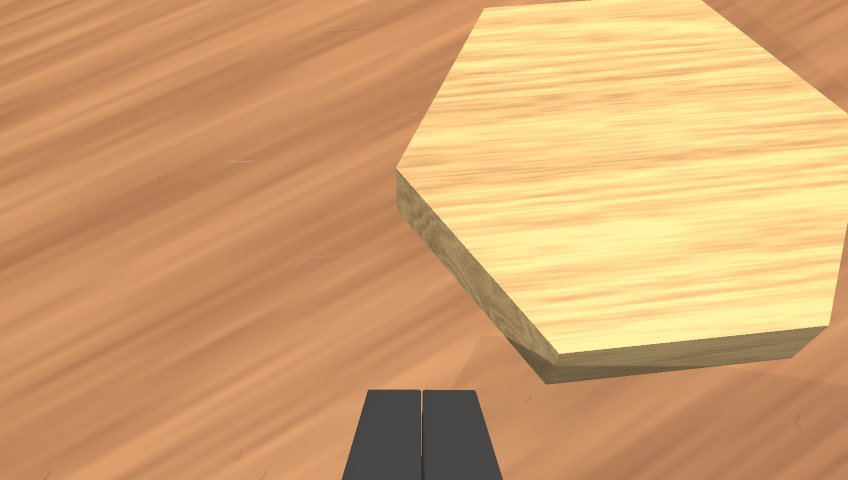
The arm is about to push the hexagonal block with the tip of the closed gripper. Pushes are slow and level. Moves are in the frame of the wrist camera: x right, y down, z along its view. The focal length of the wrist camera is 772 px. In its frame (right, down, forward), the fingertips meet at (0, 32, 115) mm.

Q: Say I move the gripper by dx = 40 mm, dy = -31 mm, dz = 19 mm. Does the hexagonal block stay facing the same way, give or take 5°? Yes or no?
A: No
